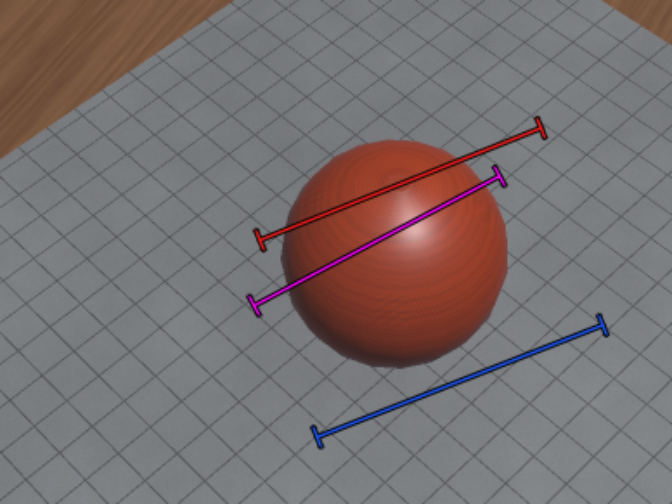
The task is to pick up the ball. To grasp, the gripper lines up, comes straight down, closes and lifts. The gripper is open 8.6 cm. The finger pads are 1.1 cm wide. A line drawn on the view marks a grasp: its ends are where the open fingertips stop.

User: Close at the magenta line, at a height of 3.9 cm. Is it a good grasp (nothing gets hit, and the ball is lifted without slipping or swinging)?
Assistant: Yes.
